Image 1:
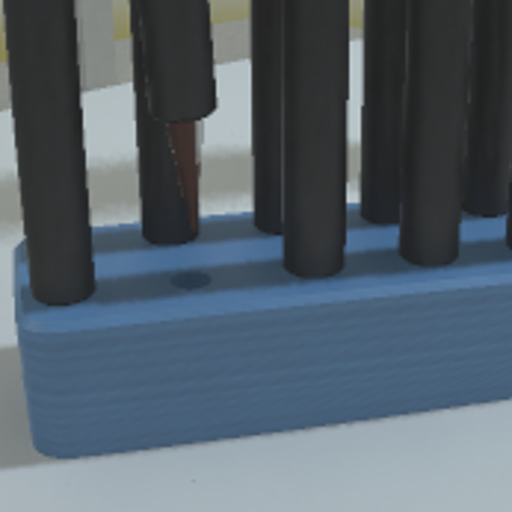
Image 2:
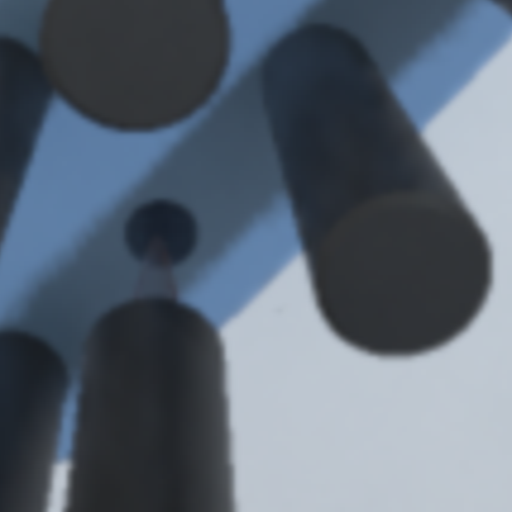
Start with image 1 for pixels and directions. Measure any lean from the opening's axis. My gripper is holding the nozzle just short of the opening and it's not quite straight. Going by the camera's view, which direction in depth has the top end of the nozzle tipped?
Toward the camera
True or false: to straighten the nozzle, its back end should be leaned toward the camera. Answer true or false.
false
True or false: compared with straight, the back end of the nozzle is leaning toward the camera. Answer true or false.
true
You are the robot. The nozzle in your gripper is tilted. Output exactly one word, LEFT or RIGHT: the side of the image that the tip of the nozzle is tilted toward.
RIGHT
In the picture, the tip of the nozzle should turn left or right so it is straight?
left
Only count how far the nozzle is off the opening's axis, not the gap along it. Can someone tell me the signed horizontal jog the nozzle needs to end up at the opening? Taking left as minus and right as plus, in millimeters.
-1 mm
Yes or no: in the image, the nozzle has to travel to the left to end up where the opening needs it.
Yes
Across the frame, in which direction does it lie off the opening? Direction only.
right
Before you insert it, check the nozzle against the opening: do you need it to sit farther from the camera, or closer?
Closer
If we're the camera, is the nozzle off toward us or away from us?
away from us
